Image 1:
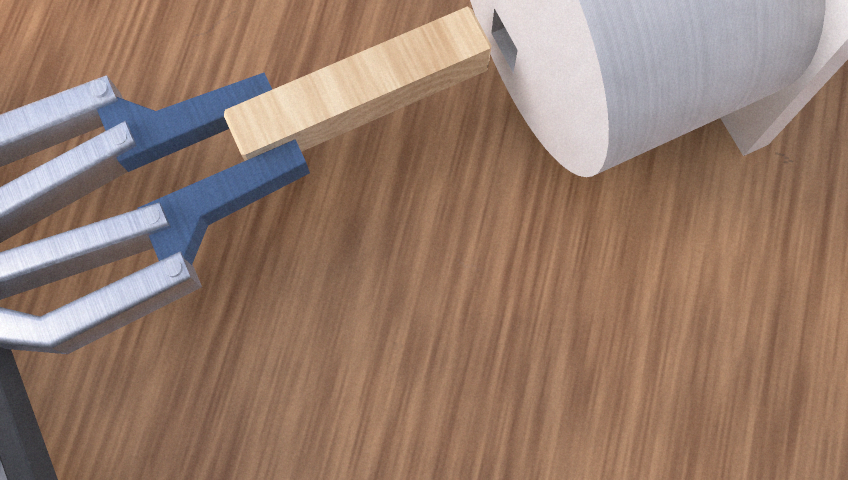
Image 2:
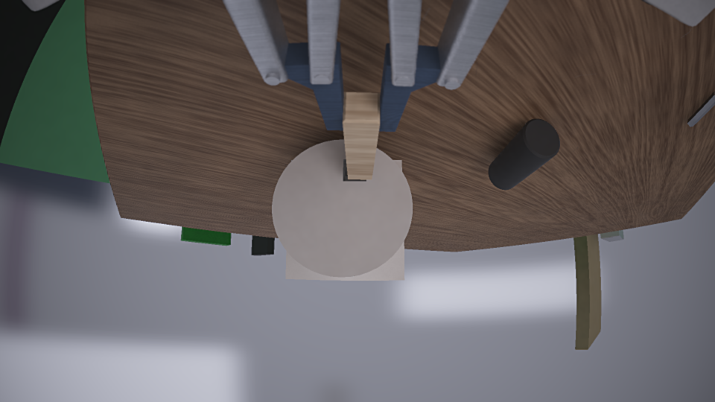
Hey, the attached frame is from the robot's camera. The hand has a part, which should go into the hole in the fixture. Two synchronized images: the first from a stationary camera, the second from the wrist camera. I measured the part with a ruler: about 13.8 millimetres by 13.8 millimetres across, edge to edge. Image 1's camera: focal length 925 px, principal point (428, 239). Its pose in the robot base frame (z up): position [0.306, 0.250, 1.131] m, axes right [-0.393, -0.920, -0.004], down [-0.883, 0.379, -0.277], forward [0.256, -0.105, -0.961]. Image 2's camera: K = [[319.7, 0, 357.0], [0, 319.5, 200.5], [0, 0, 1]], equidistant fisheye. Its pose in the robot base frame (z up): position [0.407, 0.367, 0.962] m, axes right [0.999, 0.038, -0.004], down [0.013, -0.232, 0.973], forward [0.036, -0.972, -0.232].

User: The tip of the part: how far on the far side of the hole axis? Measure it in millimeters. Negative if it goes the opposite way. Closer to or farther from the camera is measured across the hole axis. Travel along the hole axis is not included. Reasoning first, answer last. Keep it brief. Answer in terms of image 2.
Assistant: Image 2: tip at (360, 168), hole at (354, 170)
Image 1: tip at (480, 37), hole at (504, 41)
Let g be the gap along the axis, d the offset away from image 2's camera, and s the offset to the right in image 2
s ≈ 3.3 mm
In image 2 it looks 0.8 mm out along the axis: 0.32 g + 0.95 d - 0.02 s = 0.8
In image 1 it looks 5.6 mm out along the axis: 0.96 g + 0.25 d + 0.11 s = 5.6
Solving: g = 5.7 mm, d = -1.0 mm
So: -1.0

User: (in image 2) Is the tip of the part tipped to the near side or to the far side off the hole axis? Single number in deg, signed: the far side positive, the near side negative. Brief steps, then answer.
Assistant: If it were straight, the part would be seen about 19° from end-on
It's seen about 19° from end-on
Its rear end leans 19 - 19 = 0°
So: 0
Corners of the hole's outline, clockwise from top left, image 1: (494, 8), (517, 50), (513, 73), (491, 33)
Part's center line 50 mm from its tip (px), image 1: (314, 109)
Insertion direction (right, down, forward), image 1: [0.90, -0.41, 0.11]
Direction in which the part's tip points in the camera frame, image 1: [0.90, -0.41, 0.11]
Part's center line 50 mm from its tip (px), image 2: (361, 131)
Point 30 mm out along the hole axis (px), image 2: (354, 151)
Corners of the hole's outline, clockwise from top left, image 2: (343, 159), (366, 159), (366, 181), (342, 181)
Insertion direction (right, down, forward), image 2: [0.00, 0.23, 0.97]
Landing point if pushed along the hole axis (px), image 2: (360, 171)
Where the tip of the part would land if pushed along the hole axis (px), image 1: (498, 29)

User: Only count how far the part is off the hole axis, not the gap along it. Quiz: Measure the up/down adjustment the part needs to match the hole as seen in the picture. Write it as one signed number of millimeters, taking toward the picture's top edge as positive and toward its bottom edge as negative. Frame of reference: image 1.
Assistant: -3.4 mm
